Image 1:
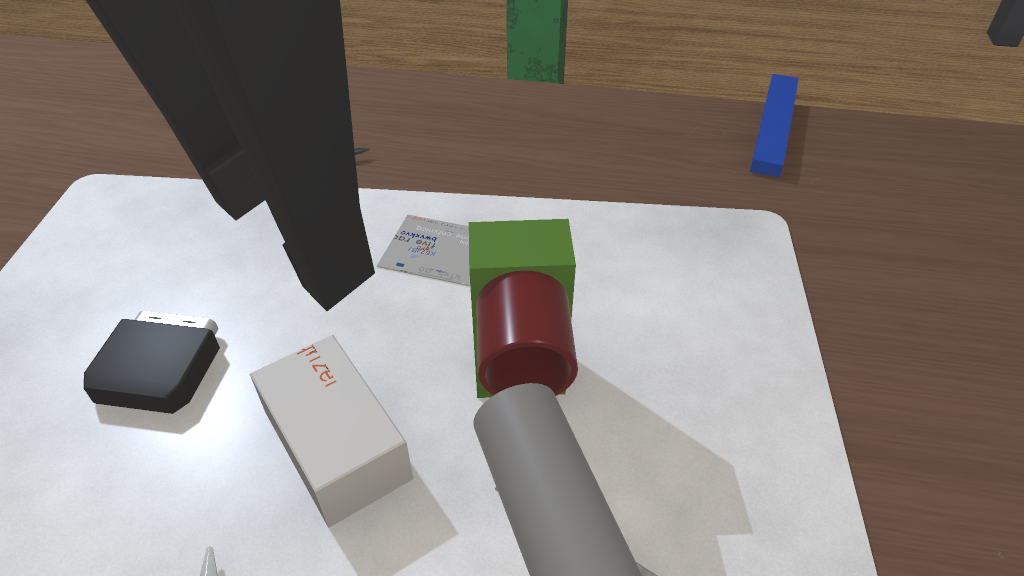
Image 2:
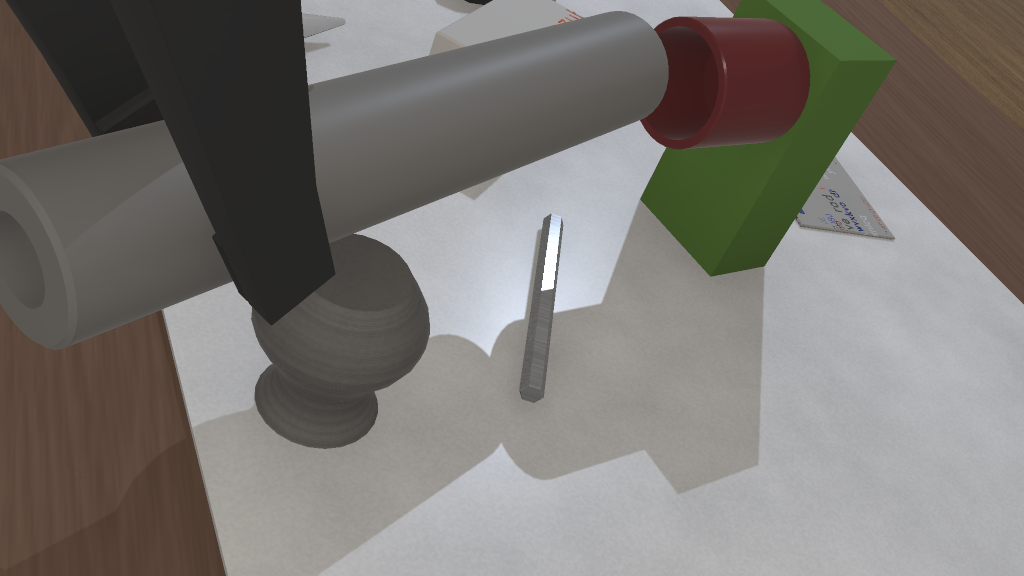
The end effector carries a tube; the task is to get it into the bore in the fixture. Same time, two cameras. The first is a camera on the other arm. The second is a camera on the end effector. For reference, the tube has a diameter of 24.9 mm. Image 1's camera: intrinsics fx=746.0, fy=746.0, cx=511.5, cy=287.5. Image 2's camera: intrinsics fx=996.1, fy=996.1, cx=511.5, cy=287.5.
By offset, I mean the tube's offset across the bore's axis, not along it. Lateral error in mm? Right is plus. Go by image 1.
-4.7 mm

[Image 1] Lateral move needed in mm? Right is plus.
4.7 mm

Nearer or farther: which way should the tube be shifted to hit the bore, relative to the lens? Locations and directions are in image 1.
Farther

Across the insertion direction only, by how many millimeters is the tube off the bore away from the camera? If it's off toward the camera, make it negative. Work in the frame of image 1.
-1.6 mm

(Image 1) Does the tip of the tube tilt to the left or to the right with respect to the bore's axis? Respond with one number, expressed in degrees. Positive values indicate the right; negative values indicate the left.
-17

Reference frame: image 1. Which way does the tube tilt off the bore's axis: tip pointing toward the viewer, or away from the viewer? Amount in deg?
1 degree toward

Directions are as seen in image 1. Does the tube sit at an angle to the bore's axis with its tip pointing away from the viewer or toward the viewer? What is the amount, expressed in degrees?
1 degree toward
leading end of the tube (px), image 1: (514, 412)
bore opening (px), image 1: (528, 374)
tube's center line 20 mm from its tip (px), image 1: (540, 470)
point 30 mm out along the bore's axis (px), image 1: (535, 461)
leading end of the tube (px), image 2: (620, 67)
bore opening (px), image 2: (676, 83)
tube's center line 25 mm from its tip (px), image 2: (553, 89)
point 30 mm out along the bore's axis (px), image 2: (576, 86)
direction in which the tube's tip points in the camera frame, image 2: [0.63, -0.33, 0.71]
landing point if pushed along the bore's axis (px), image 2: (666, 67)
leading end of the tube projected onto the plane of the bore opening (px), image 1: (512, 371)

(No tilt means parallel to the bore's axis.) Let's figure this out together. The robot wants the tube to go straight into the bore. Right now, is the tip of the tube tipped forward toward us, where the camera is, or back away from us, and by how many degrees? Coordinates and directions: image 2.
Back away from us, 14 degrees.

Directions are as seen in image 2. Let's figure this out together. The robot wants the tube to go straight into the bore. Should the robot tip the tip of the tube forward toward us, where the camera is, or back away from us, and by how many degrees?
Forward toward us, 14 degrees.
